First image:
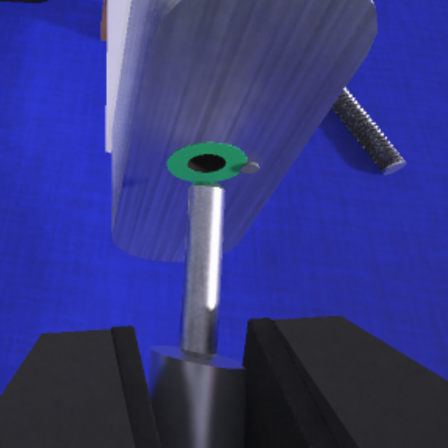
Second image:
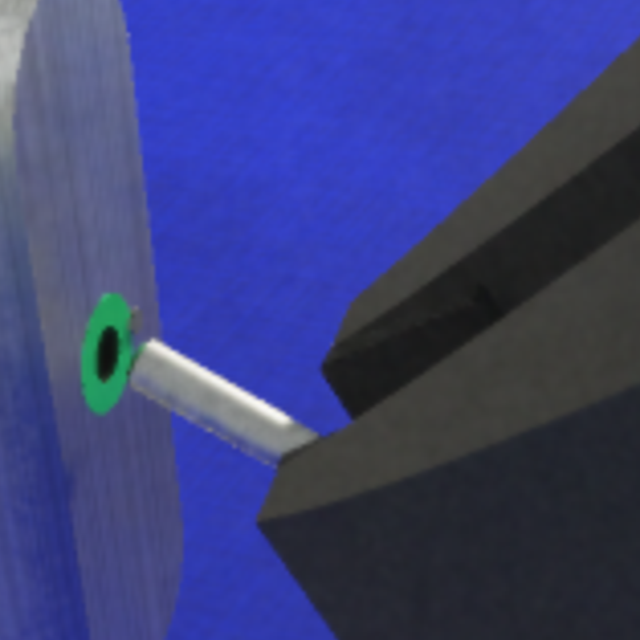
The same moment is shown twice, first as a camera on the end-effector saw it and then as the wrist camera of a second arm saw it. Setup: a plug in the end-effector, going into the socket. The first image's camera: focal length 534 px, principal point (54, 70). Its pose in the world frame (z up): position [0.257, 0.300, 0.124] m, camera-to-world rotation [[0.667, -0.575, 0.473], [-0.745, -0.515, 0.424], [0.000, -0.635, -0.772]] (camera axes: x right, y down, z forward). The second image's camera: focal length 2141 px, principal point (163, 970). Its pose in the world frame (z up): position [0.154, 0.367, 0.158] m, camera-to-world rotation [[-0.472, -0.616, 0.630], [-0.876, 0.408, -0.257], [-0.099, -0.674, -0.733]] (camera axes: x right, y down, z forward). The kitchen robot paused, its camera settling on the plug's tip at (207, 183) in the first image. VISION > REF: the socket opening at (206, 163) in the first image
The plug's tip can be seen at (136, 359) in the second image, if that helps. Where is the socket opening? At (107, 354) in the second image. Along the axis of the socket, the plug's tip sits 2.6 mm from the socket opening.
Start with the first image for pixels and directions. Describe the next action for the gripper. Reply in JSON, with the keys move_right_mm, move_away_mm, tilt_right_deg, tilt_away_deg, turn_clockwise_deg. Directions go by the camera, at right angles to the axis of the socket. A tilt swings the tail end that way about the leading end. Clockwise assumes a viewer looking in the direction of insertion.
{"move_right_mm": 0.2, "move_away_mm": 0.1, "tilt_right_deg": 10, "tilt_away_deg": -19, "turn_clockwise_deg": 0}
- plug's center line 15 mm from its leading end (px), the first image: (199, 325)
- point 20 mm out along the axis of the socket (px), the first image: (229, 349)
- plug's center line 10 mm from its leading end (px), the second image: (245, 422)
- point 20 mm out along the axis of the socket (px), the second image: (344, 391)
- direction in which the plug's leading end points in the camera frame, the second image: [-0.85, -0.52, 0.11]
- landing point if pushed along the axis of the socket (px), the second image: (106, 355)
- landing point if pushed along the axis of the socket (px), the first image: (204, 163)
